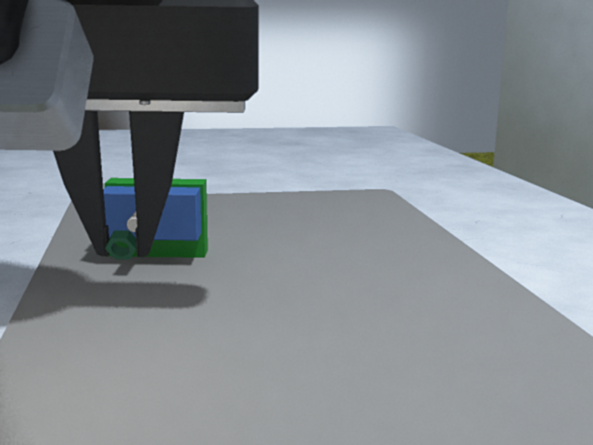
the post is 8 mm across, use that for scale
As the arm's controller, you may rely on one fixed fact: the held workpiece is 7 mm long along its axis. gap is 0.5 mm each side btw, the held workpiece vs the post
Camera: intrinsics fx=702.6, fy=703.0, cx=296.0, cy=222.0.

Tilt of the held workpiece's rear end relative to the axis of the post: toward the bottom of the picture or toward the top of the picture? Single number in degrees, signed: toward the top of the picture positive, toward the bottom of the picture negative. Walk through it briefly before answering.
Leading end at (123, 240)
10 mm back along its center line: (119, 253)
If it were straight, that would be at (118, 246)
The difference has a component of 6.8 px toward the bottom of the picture
At about 2.0 px/mm, that's 6.8 / 2.0 = 3.4 mm
Its rear end leans asin(3.4 / 10) = 20° that way, so its leading end points toward the top of the picture
Answer: -20
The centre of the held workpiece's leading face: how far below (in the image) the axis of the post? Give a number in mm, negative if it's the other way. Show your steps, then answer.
Leading end at (123, 240), post at (133, 225)
Gap along the axis ≈ 28.1 mm
Pushed straight on, it lands at (136, 224)
Its miss has a component of 0.4 px toward the top of the picture
Scale that way ≈ 1.83 px/mm
Offset = 0.4 / 1.83 = 0.2 mm
Answer: -0.2
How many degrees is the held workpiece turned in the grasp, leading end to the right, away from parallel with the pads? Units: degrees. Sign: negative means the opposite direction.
0
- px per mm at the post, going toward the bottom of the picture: 1.8
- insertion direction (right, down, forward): [0.00, -0.27, 0.96]
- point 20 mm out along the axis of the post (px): (124, 236)
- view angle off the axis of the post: 21°
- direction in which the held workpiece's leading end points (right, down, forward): [0.01, -0.58, 0.81]
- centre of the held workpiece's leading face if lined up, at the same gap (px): (120, 240)
